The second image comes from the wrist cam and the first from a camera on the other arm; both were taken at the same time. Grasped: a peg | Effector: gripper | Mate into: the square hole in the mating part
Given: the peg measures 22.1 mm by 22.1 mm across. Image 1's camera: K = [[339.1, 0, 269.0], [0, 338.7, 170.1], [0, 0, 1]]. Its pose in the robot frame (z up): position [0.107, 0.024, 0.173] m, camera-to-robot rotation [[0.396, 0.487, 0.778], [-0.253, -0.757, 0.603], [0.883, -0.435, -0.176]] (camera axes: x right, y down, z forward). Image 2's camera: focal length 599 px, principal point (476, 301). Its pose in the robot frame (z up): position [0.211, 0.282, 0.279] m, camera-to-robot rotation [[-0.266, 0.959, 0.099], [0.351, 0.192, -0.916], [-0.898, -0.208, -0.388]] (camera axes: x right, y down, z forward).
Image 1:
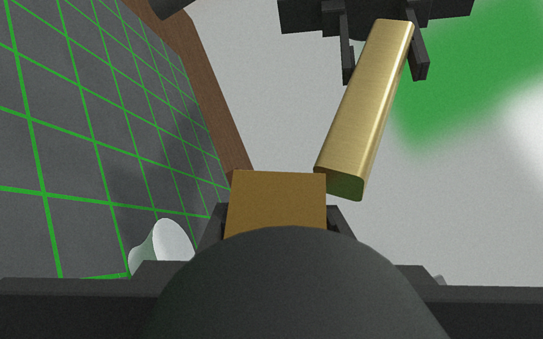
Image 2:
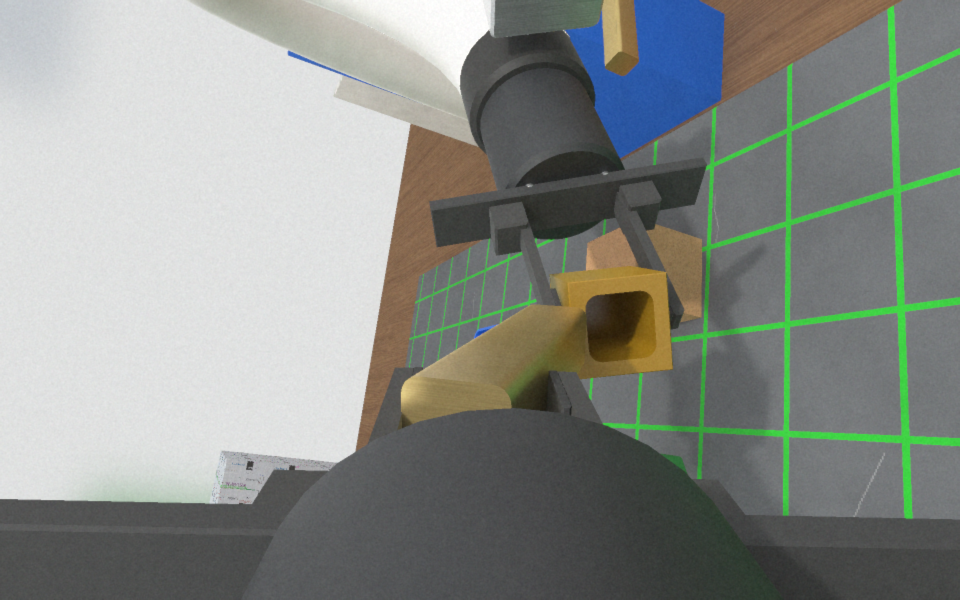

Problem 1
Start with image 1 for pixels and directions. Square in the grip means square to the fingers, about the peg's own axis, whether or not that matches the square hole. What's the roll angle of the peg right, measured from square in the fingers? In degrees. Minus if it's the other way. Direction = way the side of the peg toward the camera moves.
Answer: 0.4
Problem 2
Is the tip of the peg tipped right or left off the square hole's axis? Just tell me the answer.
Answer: left
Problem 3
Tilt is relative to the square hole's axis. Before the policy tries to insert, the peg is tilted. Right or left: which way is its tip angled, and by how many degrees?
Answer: Left, 18.9 degrees
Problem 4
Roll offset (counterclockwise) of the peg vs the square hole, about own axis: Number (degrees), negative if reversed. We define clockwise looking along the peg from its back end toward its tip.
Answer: -7.6
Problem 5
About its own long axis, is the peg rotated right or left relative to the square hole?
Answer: left
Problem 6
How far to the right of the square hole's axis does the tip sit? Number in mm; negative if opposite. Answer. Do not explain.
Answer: 25.0
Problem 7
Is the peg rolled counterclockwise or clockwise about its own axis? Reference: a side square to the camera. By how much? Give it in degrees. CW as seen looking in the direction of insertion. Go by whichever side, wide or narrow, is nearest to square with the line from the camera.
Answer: clockwise, 9.4 degrees
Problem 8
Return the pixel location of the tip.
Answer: (337, 184)
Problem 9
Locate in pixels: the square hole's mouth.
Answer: (279, 191)
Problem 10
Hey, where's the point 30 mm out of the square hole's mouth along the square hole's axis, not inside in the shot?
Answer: (283, 135)
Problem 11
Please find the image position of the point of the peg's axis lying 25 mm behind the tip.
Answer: (353, 140)
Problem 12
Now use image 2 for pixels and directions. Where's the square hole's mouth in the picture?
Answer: (621, 326)
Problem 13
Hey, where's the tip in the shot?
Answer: (554, 336)
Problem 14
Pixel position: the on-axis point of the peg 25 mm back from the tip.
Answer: (539, 351)
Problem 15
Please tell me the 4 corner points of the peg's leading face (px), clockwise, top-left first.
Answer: (524, 303), (587, 308), (584, 370), (522, 364)
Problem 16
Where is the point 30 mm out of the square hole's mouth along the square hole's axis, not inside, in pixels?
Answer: (645, 341)
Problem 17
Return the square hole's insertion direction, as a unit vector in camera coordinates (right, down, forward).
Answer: [-0.02, -0.11, 0.99]
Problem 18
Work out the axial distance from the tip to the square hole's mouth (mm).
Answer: 5.0 mm
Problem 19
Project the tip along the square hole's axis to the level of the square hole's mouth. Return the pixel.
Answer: (552, 334)
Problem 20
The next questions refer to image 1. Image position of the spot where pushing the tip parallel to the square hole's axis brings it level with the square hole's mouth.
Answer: (338, 194)
